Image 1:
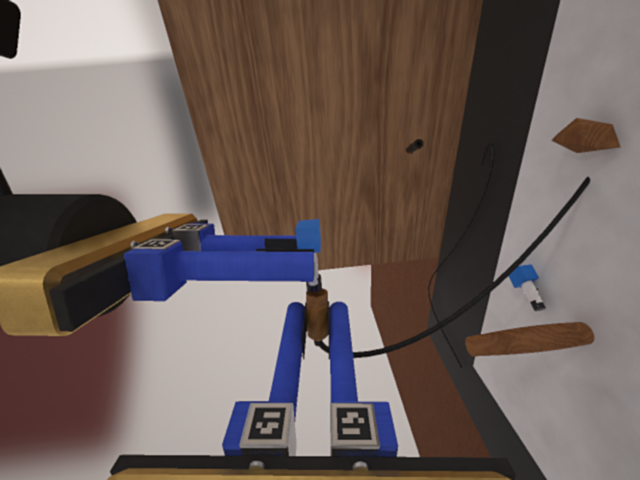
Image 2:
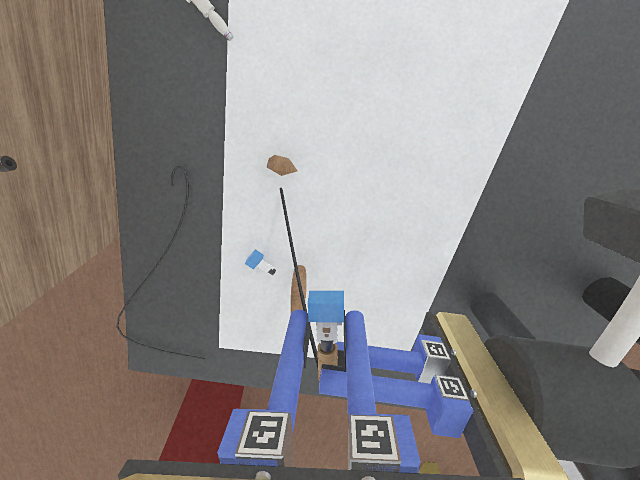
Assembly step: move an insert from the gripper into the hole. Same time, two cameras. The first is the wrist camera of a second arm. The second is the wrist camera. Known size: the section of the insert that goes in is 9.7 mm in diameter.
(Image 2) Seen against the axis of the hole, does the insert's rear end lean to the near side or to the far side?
near side
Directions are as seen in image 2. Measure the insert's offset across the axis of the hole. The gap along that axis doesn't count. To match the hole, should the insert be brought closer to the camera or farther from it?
Farther
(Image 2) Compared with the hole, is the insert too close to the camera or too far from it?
Too close
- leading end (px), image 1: (314, 289)
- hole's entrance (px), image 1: (316, 292)
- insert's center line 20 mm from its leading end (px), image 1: (311, 258)
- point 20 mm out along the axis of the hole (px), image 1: (316, 261)
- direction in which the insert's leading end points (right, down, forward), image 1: [0.08, 0.96, 0.26]
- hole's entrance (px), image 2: (327, 347)
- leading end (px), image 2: (327, 346)
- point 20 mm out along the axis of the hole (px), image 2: (326, 323)
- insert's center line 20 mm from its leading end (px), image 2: (326, 323)
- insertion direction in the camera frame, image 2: [0.03, 0.92, 0.40]
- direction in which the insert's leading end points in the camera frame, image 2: [0.03, 0.89, 0.45]
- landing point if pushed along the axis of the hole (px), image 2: (327, 348)
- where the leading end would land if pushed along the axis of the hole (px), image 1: (314, 292)
